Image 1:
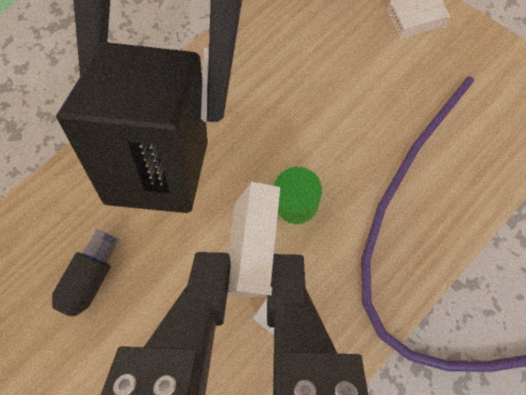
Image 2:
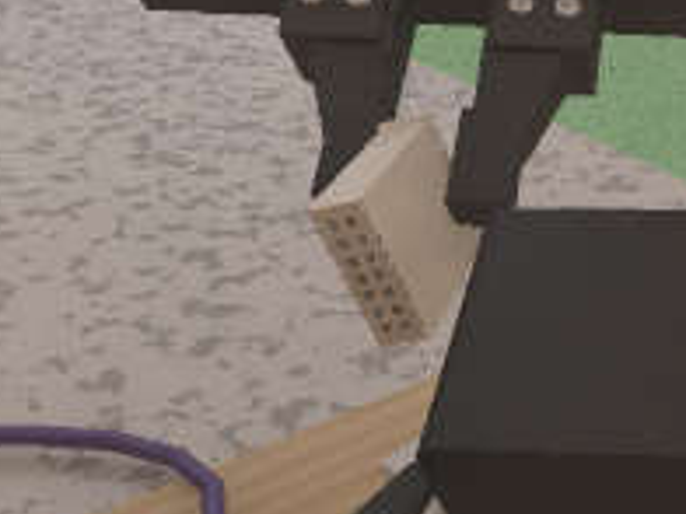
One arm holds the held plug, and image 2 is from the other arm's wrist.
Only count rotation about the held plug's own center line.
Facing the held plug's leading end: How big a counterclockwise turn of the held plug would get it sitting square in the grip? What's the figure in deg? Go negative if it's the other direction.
-17
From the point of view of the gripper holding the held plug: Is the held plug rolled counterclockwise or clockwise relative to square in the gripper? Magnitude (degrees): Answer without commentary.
17° clockwise
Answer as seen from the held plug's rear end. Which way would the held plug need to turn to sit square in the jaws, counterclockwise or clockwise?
Counterclockwise
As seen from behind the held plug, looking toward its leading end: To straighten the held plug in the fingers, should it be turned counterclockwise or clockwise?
Counterclockwise
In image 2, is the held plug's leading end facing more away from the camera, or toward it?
Toward
